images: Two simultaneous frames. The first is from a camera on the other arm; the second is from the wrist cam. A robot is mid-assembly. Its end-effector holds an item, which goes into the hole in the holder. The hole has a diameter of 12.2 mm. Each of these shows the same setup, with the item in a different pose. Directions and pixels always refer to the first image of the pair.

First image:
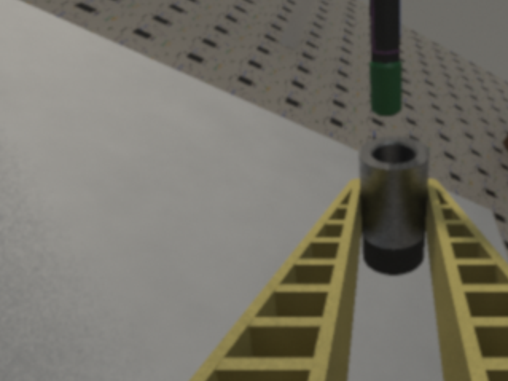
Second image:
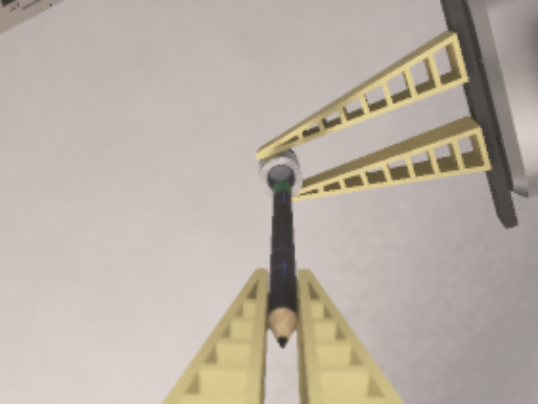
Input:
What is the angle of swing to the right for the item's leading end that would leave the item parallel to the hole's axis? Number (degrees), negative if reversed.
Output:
0

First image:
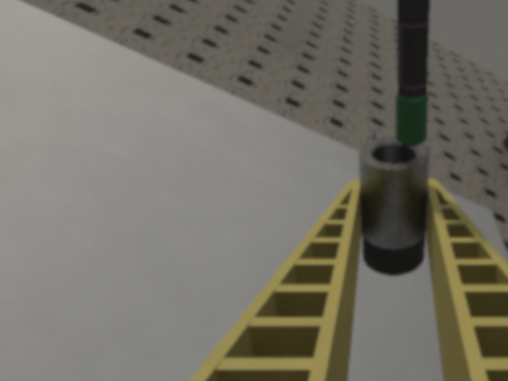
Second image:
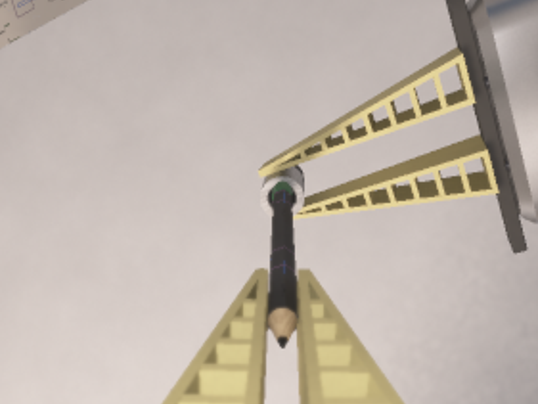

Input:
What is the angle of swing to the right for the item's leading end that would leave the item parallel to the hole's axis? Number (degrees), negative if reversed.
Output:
-1

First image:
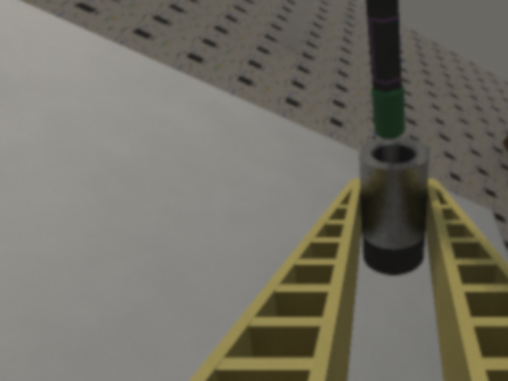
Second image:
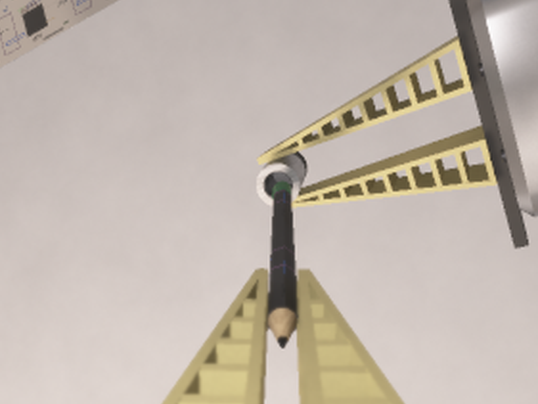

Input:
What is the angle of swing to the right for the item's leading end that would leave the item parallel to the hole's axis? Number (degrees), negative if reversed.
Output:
-3
